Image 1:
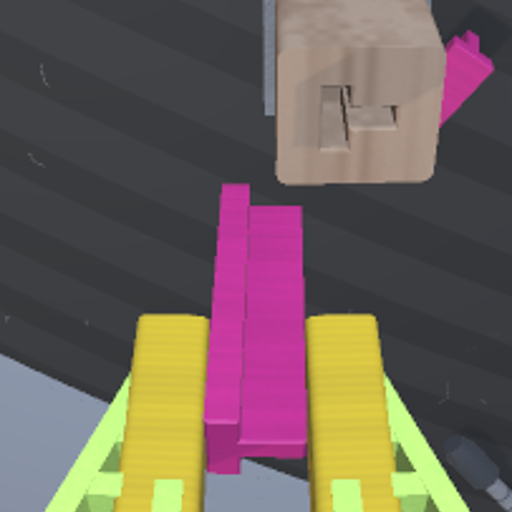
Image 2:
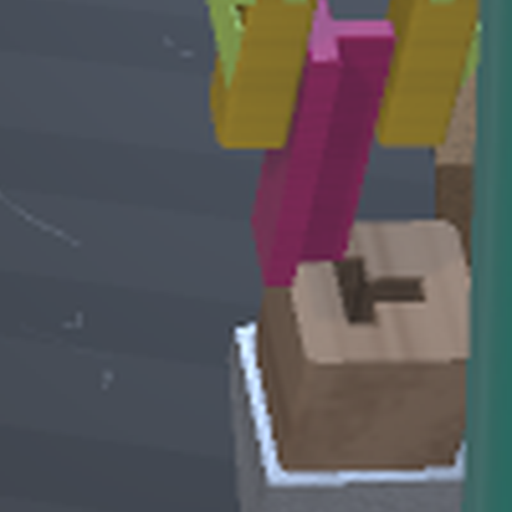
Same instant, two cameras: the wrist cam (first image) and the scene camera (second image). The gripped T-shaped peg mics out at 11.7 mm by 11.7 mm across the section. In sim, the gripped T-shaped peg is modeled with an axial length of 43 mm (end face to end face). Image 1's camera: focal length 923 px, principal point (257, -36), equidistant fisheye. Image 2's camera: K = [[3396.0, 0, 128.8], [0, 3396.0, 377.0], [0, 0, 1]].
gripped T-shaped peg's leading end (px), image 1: (262, 212)
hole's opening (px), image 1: (359, 118)
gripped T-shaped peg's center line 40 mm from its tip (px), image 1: (256, 429)
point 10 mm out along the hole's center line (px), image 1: (365, 155)
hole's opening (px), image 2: (382, 290)
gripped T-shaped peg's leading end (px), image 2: (299, 254)
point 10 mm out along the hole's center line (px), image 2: (395, 241)
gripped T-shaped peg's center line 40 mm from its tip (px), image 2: (345, 45)
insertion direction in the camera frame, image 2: [-0.12, 0.66, 0.75]
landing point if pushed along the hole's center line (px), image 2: (281, 329)
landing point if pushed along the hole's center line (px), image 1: (261, 154)
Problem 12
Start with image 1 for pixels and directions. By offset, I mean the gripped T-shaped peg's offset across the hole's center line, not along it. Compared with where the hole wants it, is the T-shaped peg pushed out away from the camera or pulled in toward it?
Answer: Pushed out
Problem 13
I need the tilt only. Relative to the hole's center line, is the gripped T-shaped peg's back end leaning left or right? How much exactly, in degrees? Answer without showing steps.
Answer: left, 1°
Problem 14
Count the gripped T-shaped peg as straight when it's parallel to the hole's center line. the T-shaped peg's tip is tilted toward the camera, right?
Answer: yes
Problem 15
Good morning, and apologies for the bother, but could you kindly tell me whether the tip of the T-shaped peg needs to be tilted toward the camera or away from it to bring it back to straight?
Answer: Away
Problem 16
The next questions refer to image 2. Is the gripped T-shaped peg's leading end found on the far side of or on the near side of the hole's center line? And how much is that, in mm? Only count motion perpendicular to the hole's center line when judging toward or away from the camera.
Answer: near side, 12.0 mm
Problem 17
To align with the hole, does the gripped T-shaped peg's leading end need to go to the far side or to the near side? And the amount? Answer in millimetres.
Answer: far side, 12.0 mm
